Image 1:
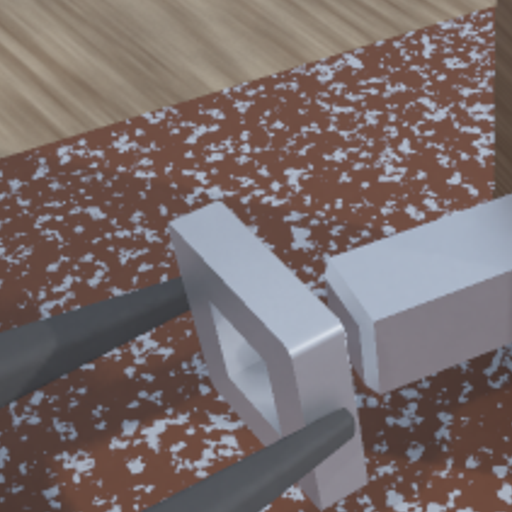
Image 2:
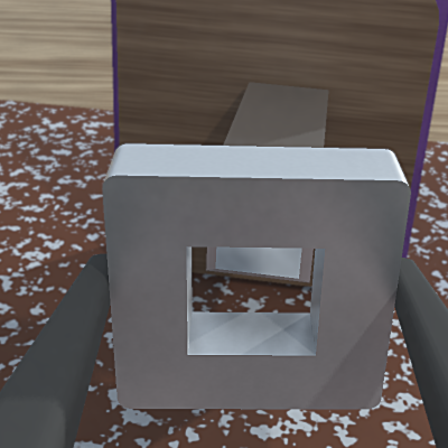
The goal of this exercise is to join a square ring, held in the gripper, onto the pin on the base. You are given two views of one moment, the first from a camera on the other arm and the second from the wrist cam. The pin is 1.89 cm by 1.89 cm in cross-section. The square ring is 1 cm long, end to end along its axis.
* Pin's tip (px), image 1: (344, 330)
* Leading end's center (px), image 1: (294, 344)
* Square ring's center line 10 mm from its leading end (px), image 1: (246, 369)
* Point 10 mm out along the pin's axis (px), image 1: (294, 349)
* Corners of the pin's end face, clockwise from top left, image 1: (324, 276), (359, 326), (365, 384), (331, 334)
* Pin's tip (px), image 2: (259, 237)
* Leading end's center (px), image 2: (253, 263)
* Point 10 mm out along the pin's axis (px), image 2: (252, 270)
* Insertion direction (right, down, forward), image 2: [0.11, -0.40, 0.91]
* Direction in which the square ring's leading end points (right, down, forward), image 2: [-0.03, -0.43, 0.90]
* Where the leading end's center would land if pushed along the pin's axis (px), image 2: (260, 231)
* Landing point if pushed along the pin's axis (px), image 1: (344, 326)
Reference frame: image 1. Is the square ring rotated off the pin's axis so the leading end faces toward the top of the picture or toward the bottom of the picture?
Up
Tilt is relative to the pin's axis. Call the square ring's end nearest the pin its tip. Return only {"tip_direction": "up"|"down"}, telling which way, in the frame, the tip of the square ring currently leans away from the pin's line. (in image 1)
{"tip_direction": "up"}
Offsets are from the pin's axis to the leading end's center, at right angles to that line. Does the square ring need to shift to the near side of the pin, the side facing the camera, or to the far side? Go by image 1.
far
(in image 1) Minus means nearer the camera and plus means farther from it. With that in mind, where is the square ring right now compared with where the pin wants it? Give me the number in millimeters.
-0.9 mm
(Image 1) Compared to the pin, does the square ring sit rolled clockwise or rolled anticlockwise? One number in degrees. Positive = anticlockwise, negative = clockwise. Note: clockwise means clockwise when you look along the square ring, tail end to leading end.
2
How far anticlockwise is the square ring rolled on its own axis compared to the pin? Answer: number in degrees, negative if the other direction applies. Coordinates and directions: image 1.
2
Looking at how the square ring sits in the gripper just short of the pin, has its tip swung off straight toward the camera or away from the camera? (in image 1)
Its tip has swung 5° away from the camera.
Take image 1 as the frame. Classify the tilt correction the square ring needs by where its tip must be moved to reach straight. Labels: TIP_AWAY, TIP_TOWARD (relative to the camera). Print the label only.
TIP_TOWARD
